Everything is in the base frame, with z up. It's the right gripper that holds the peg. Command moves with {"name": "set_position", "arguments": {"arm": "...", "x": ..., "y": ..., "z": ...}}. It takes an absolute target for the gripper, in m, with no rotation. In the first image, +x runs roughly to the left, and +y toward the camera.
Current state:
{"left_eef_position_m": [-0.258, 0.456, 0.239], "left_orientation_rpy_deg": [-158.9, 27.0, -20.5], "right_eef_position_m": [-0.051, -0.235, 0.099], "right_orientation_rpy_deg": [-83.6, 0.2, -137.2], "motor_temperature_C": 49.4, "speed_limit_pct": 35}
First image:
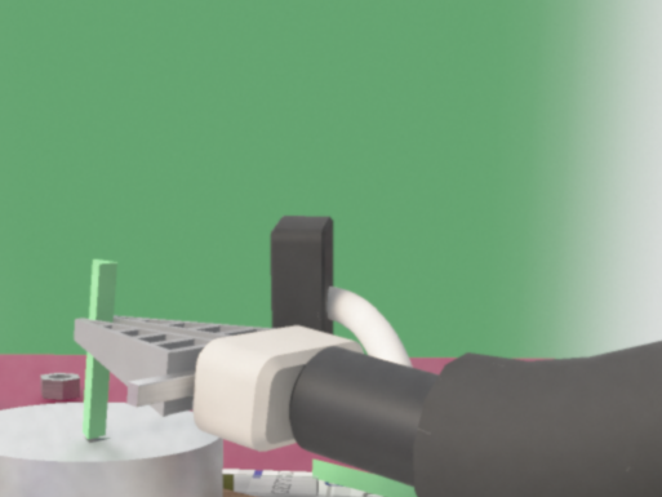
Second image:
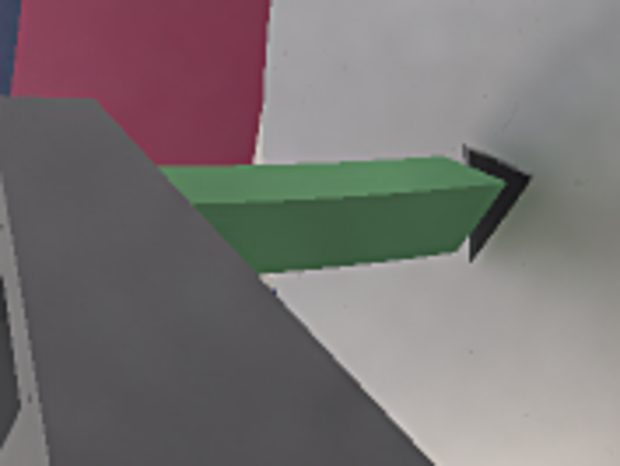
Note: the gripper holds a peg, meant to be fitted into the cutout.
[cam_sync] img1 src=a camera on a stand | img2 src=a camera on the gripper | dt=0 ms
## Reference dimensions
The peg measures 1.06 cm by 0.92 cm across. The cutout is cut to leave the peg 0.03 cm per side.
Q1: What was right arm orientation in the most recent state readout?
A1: [-83.6, 0.2, -137.2]
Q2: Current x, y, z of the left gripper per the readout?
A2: [-0.258, 0.456, 0.239]
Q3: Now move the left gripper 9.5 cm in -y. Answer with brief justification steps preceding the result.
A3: Now at [-0.258, 0.456, 0.239]
Move by [0.000, -0.095, 0.000]
x: -0.258 + 0.000 = -0.258
y: 0.456 - 0.095 = 0.361
z: 0.239 + 0.000 = 0.239
Answer: {"name": "set_position", "arguments": {"arm": "left", "x": -0.258, "y": 0.361, "z": 0.239}}
